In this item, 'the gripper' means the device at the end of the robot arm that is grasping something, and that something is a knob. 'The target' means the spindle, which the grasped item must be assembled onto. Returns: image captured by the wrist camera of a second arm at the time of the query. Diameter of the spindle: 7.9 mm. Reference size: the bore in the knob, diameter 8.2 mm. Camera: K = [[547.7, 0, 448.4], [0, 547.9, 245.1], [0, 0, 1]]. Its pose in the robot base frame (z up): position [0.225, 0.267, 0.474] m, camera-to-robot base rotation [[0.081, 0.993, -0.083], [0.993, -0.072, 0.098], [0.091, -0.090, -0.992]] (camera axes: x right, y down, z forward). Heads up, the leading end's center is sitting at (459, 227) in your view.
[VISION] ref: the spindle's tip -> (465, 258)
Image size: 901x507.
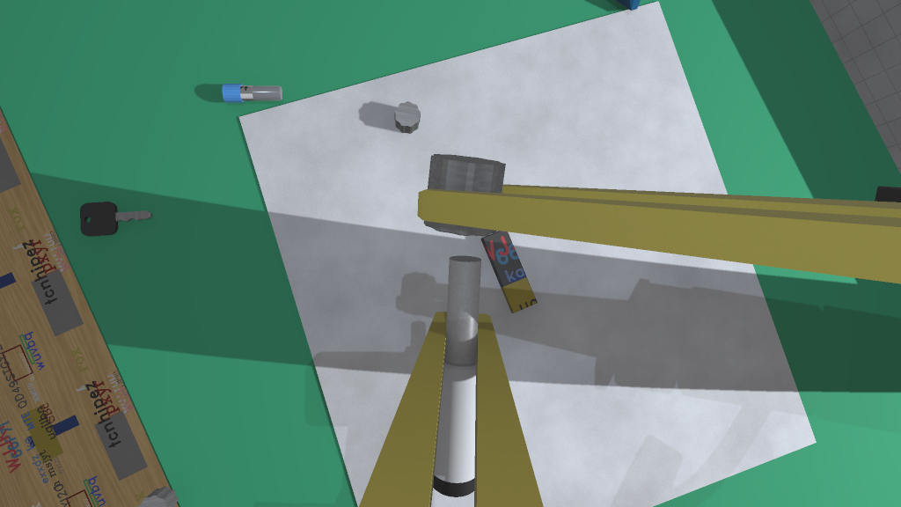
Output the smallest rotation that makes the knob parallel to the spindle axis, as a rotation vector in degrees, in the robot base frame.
[1, -4, 4]

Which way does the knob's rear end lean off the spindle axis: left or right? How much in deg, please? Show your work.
Leading end at (459, 227)
10 mm back along its center line: (464, 187)
If it were straight, that would be at (461, 187)
The difference has a component of 3.1 px right
At about 4.06 px/mm, that's 3.1 / 4.06 = 0.8 mm
Its rear end leans asin(0.8 / 10) = 5° that way, so its leading end points left
Answer: 5° right

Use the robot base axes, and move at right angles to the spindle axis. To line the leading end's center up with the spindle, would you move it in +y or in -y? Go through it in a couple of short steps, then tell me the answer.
Move right ≈ 1.7 mm, along [0.13, 0.99, 0.11]
Move away from the camera ≈ -3.6 mm, along [-0.25, 0.14, -0.96]
y: 1.7 × 0.99 + -3.6 × 0.14 = 1.2 mm
Answer: +y

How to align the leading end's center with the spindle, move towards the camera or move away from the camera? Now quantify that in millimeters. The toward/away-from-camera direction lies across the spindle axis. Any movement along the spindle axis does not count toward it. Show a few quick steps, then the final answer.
Leading end at (459, 227), spindle at (465, 258)
Gap along the axis ≈ 7.2 mm
Pushed straight on, it lands at (458, 255)
Its miss has a component of 2.7 px away from the camera
Scale that way ≈ 0.76 px/mm
Offset = 2.7 / 0.76 = 3.6 mm
Answer: 3.6 mm towards

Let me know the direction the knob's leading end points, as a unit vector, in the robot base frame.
[0.93, -0.16, -0.33]

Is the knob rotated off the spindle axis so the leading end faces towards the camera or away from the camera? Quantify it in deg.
4° away

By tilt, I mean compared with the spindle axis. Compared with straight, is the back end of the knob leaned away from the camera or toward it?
Toward the camera
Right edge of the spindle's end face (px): (481, 259)
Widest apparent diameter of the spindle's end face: 32 px
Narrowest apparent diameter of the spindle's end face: 6 px
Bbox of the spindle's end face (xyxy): [449, 255, 481, 262]
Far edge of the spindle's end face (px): (465, 255)
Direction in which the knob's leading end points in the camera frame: [-0.12, 0.96, 0.24]
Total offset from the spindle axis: 4.0 mm
